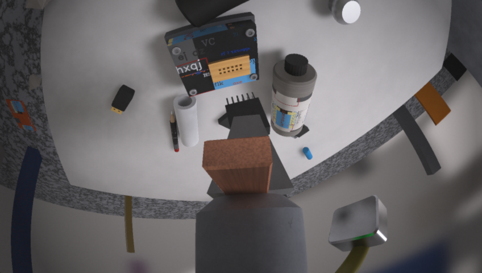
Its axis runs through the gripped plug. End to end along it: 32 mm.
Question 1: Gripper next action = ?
It's lined up and straight, so slide it straight in.

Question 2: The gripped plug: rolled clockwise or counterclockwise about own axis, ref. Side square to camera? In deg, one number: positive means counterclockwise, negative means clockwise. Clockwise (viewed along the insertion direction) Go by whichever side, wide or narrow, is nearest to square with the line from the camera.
-6
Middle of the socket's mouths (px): x=230, y=69
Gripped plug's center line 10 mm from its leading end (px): x=243, y=107
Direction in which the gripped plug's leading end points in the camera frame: [-0.22, -0.81, 0.54]
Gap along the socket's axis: 35.2 mm
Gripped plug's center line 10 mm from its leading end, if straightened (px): x=243, y=107
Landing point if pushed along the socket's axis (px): x=230, y=69
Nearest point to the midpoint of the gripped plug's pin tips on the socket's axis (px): x=239, y=97
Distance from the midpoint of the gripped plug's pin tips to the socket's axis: 0.1 mm
